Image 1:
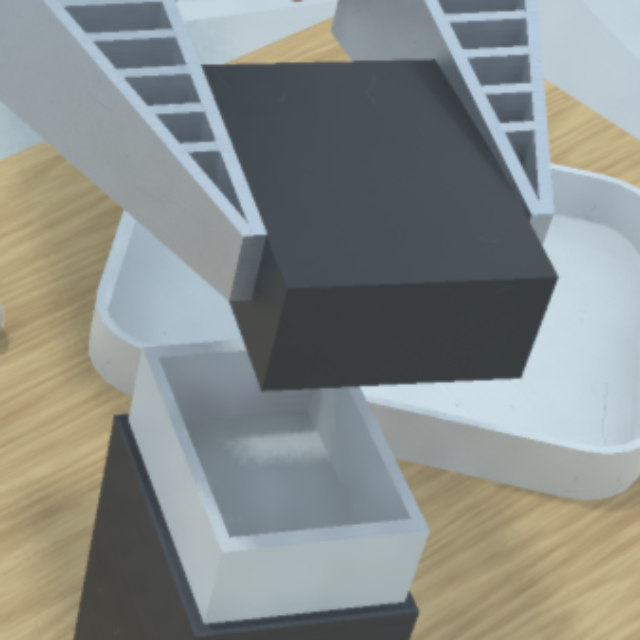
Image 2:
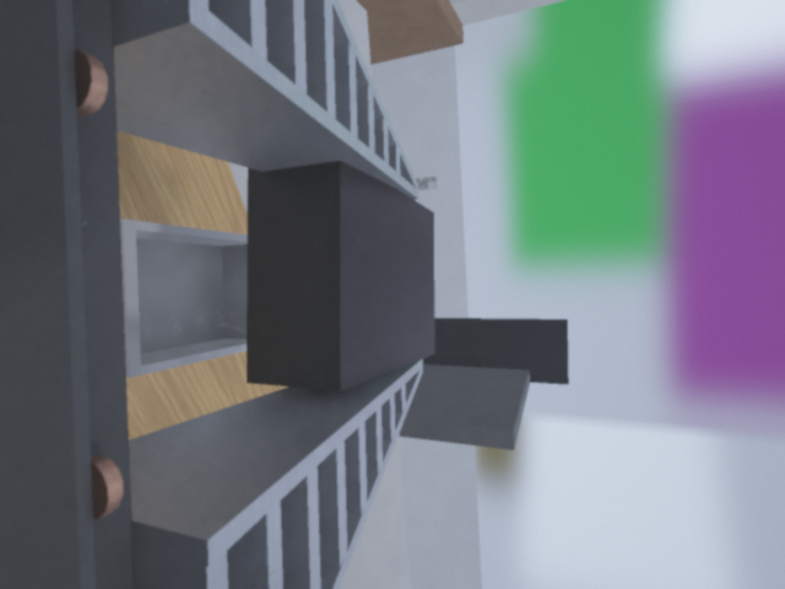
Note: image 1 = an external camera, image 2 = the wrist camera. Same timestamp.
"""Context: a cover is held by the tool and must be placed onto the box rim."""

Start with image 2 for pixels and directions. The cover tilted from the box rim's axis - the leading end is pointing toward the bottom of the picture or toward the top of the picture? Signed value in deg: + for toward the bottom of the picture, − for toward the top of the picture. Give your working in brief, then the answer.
Leading end at (323, 280)
20 mm back along its center line: (389, 278)
If it were straight, that would be at (389, 278)
The difference has a component of 0.0 px toward the bottom of the picture
At about 3.83 px/mm, that's 0.0 / 3.83 = 0.0 mm
Its rear end leans asin(0.0 / 20) = 0° that way
So: 0
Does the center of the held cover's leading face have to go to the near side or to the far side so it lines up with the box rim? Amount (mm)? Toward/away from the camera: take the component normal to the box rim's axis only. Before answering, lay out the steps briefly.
Image 2: leading end at (323, 280), box rim at (211, 294)
Image 1: leading end at (342, 269), box rim at (280, 435)
Let g be the gap along the axis, d the offset away from image 2's camera, and s the offset downward in image 2
s ≈ -3.5 mm
In image 2 it looks 28.5 mm out along the axis: 0.7 g + 0.71 d + 0.01 s = 28.5
In image 1 it looks 31.4 mm out along the axis: 0.74 g - 0.6 d - 0.31 s = 31.4
Solving: g = 40.9 mm, d = -0.1 mm
So: 0.1 mm to the far side
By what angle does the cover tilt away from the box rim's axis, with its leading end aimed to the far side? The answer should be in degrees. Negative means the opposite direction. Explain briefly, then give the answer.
If it were straight, the cover would be seen about 58° from end-on
It's seen about 58° from end-on
Its rear end leans 58 - 58 = 0°
So: 0
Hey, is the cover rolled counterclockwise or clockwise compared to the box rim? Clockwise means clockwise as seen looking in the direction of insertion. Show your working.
Across its leading end, its midline runs from (323, 363) to (323, 198)
Matched to the box rim, that would run from (325, 362) to (321, 197)
So it's rolled about 3° clockwise
So: clockwise
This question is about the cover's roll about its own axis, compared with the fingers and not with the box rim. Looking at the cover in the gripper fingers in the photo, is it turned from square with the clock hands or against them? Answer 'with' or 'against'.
with
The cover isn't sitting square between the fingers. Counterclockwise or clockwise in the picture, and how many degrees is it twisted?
Clockwise, 3°
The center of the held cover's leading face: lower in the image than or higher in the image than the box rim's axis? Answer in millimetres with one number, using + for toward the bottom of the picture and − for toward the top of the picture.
-3.5
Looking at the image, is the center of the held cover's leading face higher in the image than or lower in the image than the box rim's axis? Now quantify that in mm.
3.5 mm higher
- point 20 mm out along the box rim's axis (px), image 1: (301, 358)
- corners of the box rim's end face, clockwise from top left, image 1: (142, 347), (333, 331), (429, 530), (222, 552)
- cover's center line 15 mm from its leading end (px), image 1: (360, 202)
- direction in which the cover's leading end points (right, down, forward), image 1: [-0.08, 0.69, 0.72]
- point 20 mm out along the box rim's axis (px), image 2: (263, 293)
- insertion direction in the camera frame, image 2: [-0.93, 0.01, 0.37]
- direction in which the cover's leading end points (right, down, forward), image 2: [-0.93, 0.01, 0.37]
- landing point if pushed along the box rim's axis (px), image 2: (210, 283)
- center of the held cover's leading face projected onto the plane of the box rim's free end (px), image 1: (297, 433)
